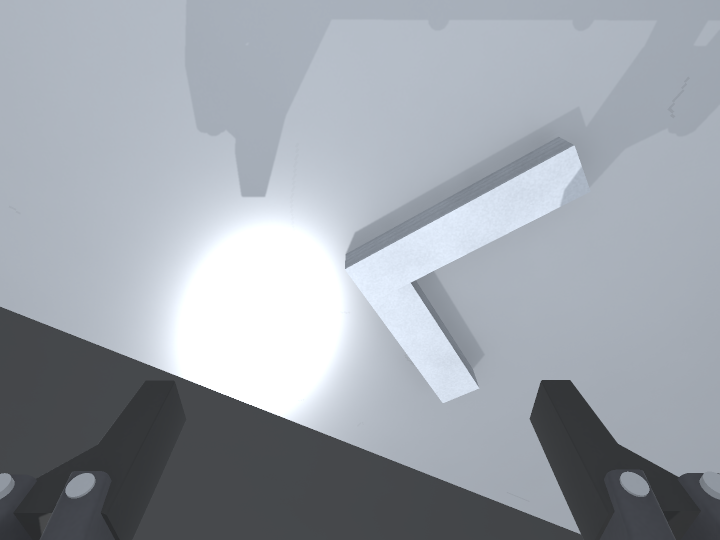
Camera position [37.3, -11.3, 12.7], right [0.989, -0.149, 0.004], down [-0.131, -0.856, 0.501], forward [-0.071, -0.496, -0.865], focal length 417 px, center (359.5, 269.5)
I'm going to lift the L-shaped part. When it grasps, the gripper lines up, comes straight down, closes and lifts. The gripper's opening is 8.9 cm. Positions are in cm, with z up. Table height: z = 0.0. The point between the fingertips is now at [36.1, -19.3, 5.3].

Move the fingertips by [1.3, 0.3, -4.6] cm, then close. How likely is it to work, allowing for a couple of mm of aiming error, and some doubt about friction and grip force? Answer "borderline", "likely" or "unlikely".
borderline

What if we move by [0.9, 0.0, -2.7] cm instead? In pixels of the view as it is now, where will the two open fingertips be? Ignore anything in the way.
[240, 330] and [531, 329]

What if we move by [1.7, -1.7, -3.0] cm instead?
[283, 362] and [551, 361]

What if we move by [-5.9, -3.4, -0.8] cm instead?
[50, 477] and [331, 477]

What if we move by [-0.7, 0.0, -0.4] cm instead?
[161, 393] and [504, 392]
